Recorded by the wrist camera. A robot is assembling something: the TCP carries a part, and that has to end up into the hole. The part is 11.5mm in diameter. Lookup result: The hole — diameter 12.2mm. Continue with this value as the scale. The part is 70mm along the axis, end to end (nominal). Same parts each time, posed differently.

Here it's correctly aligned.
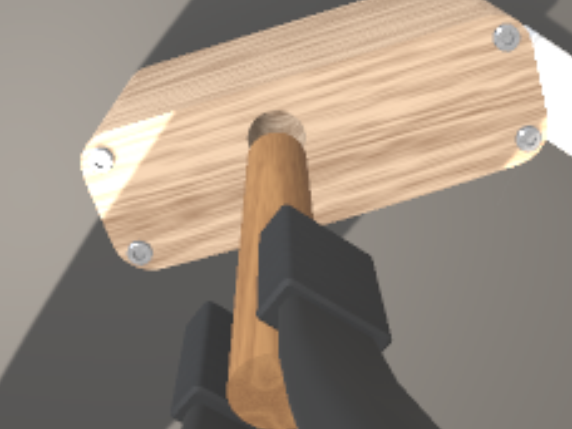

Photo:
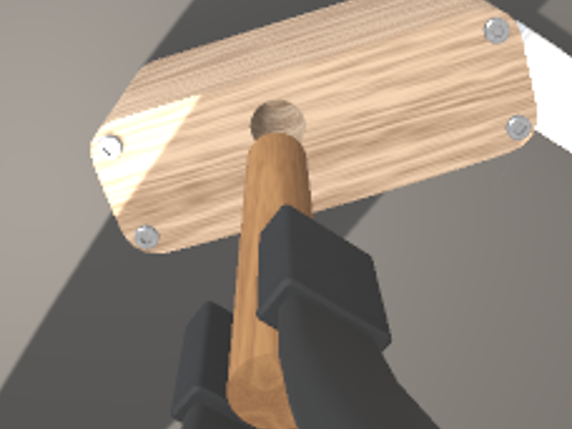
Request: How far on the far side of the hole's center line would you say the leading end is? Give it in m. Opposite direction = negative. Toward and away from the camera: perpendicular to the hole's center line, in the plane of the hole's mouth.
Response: -0.0001
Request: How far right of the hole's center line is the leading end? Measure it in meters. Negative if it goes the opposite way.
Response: -0.0003

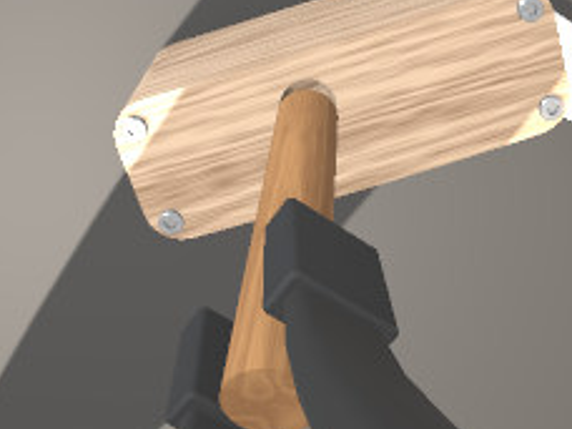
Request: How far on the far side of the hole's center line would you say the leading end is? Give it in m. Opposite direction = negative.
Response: -0.0039
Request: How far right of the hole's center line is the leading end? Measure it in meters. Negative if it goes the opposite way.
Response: -0.0004

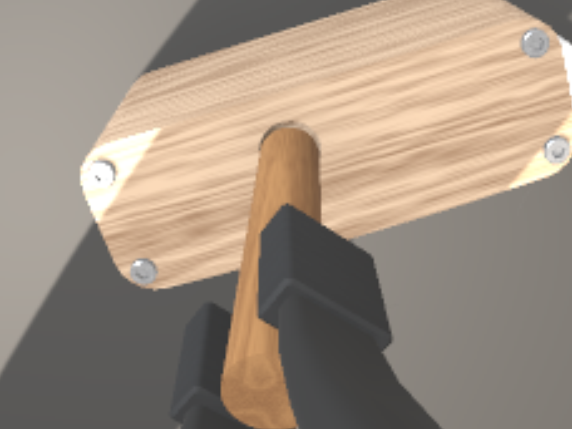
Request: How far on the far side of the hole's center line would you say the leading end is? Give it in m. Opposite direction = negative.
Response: 0.0003
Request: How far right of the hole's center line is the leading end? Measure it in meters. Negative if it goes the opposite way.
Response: -0.0001

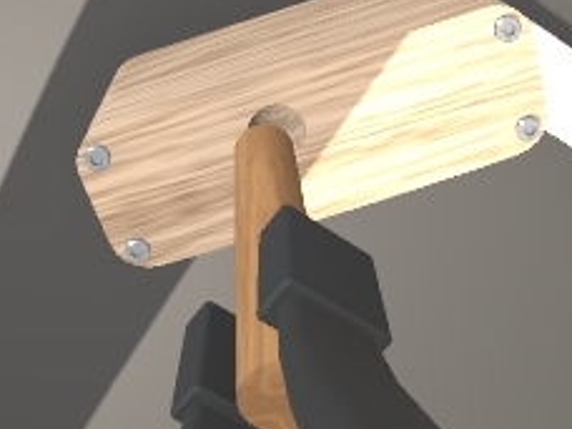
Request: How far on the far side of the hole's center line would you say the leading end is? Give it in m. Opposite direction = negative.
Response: -0.0005
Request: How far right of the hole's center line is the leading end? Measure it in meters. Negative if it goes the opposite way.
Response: -0.0029

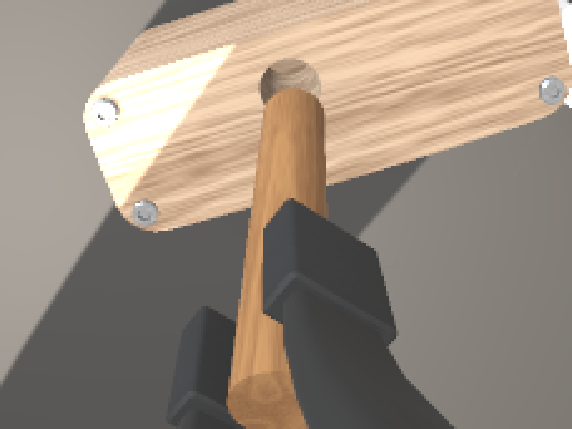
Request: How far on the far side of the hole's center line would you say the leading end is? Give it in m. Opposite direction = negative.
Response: 0.0029
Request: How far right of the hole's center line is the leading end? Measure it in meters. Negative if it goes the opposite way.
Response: 0.0003

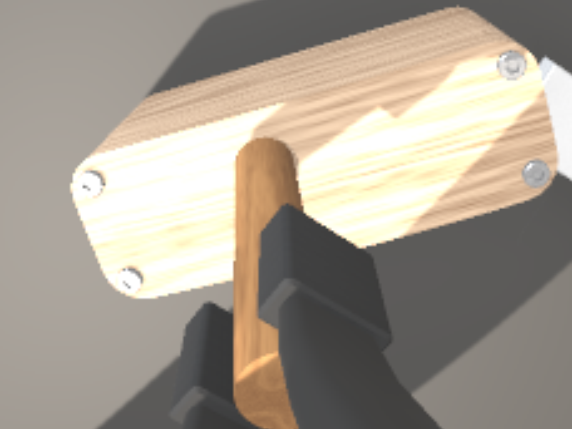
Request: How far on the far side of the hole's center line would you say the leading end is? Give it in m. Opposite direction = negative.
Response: -0.0020
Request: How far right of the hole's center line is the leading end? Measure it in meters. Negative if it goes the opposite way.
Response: -0.0010

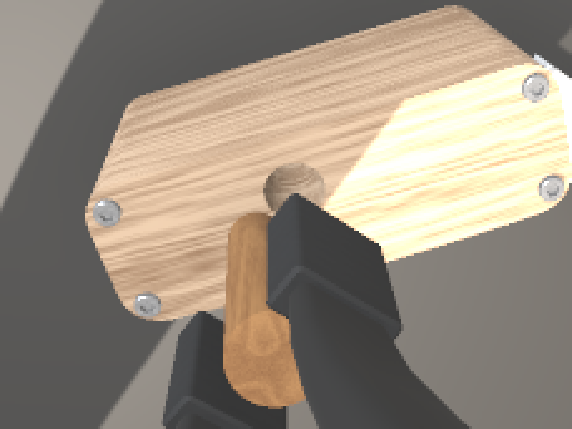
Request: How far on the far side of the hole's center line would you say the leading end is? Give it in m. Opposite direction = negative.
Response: 0.0083
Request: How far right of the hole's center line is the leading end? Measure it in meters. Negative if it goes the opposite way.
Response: -0.0084
